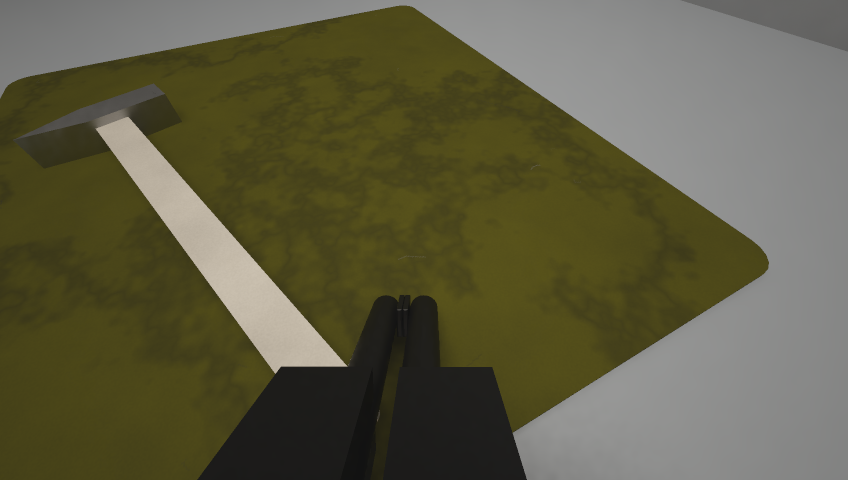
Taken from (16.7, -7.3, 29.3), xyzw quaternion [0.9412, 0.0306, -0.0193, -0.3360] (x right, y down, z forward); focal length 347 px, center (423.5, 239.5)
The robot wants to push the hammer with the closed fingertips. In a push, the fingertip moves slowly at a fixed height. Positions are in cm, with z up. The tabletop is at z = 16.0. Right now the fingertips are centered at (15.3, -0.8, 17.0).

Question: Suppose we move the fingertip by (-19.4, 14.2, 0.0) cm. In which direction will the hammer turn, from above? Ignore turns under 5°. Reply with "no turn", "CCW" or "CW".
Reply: CCW
